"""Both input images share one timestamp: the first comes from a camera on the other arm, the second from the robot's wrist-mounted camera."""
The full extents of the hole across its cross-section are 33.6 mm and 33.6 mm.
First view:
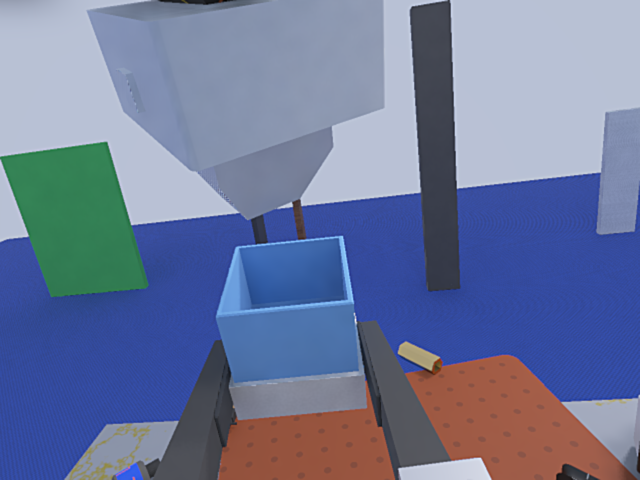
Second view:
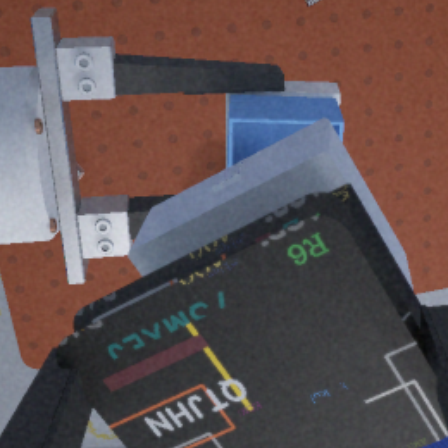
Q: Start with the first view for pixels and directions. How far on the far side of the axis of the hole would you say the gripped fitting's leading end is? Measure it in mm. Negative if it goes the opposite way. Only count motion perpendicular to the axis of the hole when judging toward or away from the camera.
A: -1

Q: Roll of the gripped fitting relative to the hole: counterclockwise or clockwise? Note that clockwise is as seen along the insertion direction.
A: Counterclockwise

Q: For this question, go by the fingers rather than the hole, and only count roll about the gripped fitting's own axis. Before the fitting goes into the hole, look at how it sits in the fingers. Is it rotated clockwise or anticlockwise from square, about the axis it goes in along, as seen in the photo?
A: It's rotated anticlockwise from square.

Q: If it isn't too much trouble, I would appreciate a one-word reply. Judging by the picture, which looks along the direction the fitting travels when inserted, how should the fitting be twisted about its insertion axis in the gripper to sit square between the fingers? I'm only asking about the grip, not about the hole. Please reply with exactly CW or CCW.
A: CW

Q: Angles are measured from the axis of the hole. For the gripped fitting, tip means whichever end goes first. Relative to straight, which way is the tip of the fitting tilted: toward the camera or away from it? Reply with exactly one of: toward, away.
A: away

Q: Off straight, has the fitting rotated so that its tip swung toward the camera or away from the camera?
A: Away from the camera

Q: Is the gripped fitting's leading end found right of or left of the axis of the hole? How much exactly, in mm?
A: Left, 4 mm

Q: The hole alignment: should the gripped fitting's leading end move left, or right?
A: Right
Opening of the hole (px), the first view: (286, 270)
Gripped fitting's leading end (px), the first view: (260, 198)
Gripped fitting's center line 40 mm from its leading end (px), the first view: (227, 33)
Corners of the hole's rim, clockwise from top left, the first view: (238, 247), (339, 237), (348, 300), (221, 312)
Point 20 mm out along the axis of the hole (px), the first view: (276, 210)
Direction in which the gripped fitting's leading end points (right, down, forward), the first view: [0.10, 0.82, 0.57]
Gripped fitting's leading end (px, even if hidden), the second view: (283, 194)
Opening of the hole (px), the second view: (284, 173)
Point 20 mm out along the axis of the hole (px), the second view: (286, 199)
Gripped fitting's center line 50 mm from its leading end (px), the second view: (272, 287)
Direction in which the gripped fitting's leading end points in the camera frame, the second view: [0.02, -0.39, 0.92]
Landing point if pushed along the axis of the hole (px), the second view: (281, 162)
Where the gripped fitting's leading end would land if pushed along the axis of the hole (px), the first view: (274, 274)

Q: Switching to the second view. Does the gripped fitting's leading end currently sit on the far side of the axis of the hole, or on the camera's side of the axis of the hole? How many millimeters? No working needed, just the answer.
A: Camera's side, 4 mm

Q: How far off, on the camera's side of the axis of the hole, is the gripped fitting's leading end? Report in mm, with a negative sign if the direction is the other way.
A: 4
